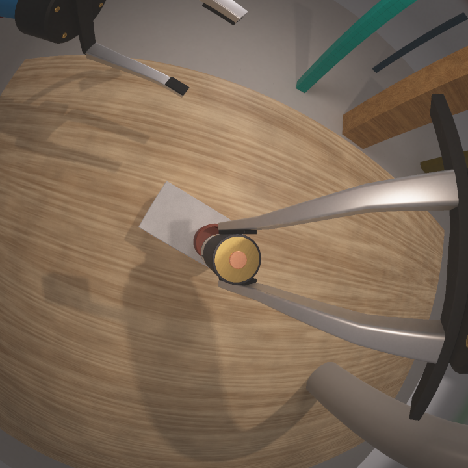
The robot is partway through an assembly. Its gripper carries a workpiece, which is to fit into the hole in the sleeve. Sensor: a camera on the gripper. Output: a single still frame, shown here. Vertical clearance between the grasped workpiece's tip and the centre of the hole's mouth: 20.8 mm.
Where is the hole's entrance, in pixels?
[215, 242]
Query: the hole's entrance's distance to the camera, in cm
17.3 cm
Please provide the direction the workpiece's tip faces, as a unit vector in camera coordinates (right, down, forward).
[-0.27, 0.00, 0.96]
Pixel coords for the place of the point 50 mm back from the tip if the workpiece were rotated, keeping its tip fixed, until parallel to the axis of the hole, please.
[237, 259]
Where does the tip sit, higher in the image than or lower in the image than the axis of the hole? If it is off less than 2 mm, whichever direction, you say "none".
lower
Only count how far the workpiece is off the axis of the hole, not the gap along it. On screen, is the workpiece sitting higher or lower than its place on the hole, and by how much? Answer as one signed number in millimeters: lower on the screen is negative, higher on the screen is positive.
-5.9 mm
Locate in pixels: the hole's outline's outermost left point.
[198, 243]
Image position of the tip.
[218, 251]
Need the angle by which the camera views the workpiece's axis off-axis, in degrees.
12.2°
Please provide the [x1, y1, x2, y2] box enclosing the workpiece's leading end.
[200, 234, 235, 269]
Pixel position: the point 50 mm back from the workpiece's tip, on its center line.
[237, 259]
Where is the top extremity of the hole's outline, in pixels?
[215, 226]
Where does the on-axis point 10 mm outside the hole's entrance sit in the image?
[217, 243]
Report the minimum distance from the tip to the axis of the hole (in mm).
6.1 mm
